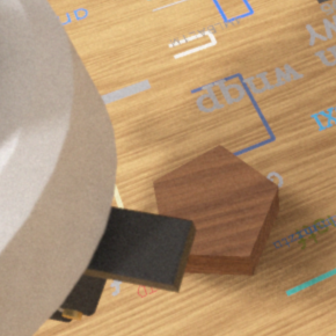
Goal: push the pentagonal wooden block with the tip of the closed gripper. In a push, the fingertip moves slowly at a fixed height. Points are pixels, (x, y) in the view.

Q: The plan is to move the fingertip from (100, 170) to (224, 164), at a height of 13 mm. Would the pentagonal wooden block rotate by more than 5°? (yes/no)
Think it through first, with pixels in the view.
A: In the view, it goes mostly right.
The center of mass is at (217, 214).
The push's line passes above the center of mass.
Pushing right, above the center of mass, turns it clockwise.
Answer: yes
